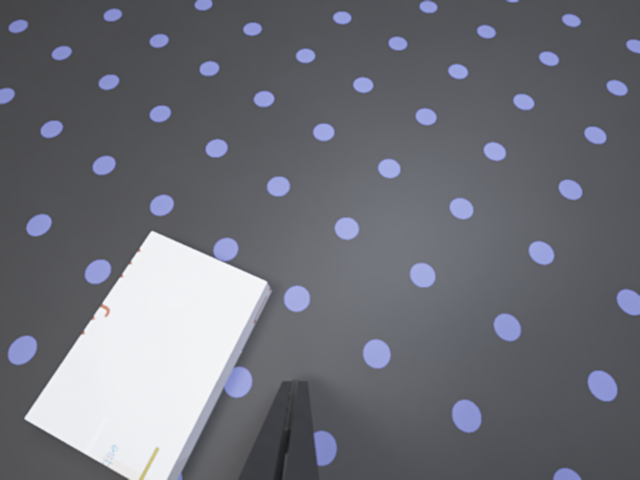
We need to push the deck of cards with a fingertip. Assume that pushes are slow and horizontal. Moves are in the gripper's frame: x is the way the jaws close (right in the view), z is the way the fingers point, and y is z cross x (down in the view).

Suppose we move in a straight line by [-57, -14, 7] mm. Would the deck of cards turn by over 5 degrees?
No.
